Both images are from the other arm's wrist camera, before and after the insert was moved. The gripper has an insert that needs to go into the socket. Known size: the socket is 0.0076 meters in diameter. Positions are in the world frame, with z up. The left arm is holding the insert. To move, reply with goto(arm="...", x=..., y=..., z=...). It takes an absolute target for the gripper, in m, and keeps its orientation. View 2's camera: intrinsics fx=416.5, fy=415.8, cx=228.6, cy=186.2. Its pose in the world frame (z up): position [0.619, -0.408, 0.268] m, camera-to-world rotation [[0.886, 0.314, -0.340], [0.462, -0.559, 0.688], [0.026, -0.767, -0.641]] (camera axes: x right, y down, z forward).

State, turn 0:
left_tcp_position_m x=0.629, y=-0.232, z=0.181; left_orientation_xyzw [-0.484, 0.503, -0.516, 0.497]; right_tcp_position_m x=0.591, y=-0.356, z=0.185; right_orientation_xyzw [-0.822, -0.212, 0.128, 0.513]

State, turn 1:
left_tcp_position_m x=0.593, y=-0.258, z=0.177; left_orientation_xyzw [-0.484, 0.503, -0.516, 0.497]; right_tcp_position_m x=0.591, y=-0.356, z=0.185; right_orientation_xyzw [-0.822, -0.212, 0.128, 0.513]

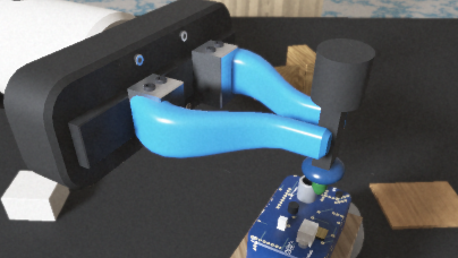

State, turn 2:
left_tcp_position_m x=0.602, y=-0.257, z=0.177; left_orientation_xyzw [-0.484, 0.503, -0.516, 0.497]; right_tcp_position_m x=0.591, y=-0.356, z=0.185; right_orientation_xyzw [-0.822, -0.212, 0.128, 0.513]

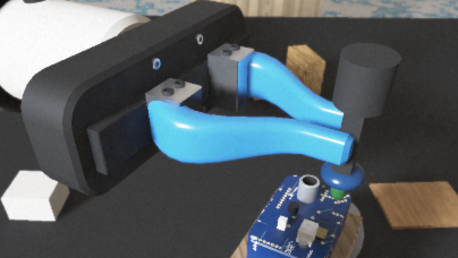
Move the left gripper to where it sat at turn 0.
goto(arm="left", x=0.629, y=-0.232, z=0.181)
